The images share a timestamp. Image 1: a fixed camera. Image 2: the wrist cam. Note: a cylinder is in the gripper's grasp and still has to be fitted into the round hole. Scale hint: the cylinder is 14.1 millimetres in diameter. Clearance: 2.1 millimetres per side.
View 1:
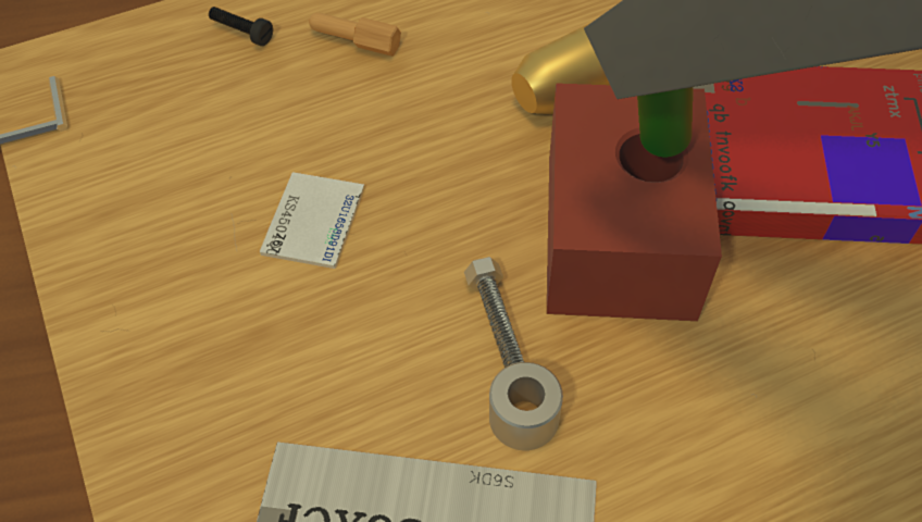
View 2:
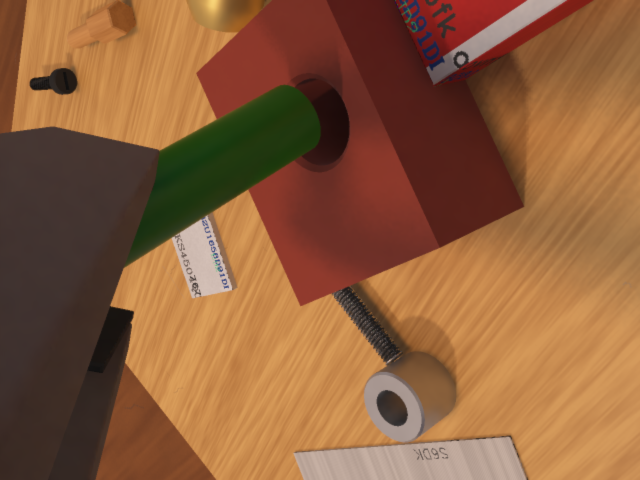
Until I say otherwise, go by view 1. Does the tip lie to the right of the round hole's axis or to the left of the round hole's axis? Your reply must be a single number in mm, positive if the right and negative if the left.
2.5
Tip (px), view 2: (294, 118)
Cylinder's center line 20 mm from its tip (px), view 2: (219, 162)
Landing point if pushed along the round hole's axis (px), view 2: (318, 112)
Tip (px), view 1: (665, 134)
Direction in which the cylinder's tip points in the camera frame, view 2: [0.68, -0.50, 0.54]
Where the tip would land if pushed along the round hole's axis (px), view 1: (661, 151)
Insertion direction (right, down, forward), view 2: [0.68, -0.27, 0.69]
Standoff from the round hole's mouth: 7.2 mm
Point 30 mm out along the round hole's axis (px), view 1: (669, 77)
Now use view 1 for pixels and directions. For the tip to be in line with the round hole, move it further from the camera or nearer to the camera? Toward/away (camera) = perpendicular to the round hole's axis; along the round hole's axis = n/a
Nearer
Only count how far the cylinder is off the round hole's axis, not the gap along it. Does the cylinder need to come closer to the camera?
Yes.
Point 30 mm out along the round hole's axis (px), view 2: (200, 149)
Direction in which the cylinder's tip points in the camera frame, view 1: [0.20, 0.38, 0.90]
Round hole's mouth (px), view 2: (312, 123)
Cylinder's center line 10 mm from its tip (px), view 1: (665, 115)
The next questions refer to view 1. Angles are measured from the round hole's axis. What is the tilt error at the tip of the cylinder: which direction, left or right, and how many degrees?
Right, 7°
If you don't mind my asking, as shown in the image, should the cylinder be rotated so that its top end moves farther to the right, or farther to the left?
Its top end should move 7° farther to the right.
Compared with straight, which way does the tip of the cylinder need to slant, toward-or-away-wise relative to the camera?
Toward the camera
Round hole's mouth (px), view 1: (651, 154)
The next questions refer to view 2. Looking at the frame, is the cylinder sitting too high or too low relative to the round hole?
Too high
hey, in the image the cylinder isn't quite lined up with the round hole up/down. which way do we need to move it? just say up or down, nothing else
down
